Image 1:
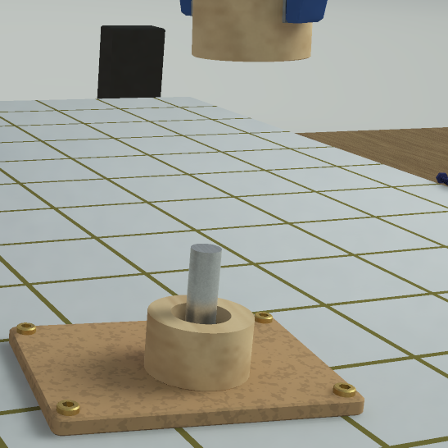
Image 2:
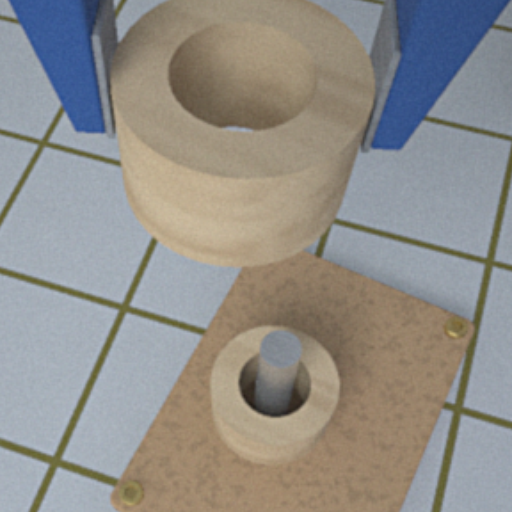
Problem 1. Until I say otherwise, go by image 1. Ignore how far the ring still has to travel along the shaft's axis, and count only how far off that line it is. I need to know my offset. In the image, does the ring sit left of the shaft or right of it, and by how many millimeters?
Right of it, 8 mm

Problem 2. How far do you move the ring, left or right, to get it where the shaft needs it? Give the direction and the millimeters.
8 mm left

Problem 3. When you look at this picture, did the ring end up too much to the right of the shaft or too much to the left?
right

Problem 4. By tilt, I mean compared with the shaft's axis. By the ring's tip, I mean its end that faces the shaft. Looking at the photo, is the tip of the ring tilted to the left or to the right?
To the right.

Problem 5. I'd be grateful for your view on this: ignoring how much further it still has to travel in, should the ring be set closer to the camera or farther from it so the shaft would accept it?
farther

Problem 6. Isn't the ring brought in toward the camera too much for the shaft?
Yes

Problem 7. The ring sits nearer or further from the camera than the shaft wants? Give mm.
Nearer, 8 mm.
